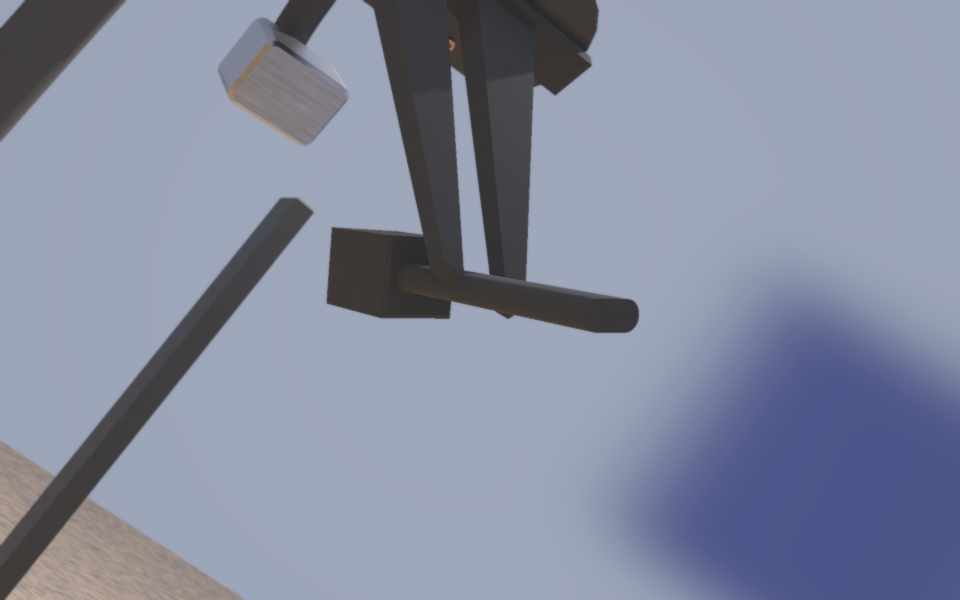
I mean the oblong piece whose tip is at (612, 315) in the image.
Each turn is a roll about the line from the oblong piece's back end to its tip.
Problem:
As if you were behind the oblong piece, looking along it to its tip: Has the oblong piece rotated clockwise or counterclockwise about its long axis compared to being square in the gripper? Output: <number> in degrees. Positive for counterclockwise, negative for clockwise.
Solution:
-24
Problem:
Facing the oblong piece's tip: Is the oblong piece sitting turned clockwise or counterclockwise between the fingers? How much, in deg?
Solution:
24° counterclockwise
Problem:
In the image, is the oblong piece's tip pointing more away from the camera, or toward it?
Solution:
Toward
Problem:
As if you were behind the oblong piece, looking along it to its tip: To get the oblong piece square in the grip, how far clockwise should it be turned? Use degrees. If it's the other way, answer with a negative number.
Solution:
-24
